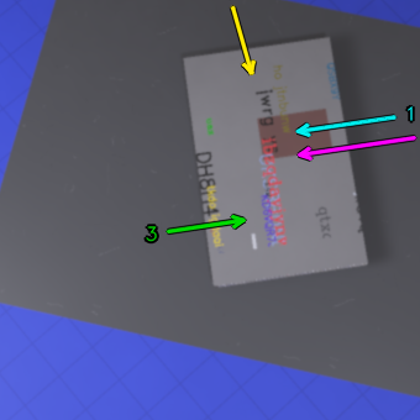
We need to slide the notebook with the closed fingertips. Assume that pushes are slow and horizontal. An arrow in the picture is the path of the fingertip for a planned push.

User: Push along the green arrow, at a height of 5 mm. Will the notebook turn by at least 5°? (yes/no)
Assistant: yes
